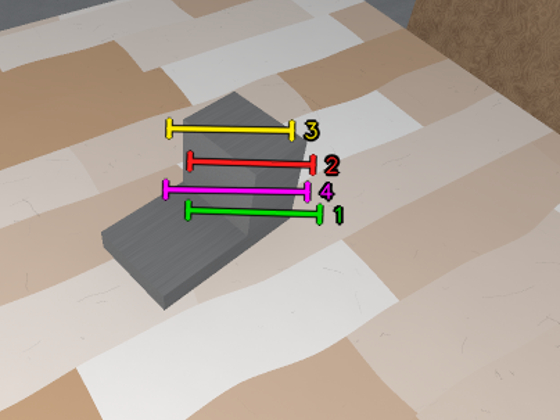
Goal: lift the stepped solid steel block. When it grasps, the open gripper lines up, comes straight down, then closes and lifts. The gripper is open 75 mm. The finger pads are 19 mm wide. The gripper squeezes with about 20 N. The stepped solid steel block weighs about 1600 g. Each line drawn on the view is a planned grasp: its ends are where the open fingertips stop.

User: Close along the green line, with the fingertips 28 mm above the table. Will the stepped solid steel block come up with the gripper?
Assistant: No
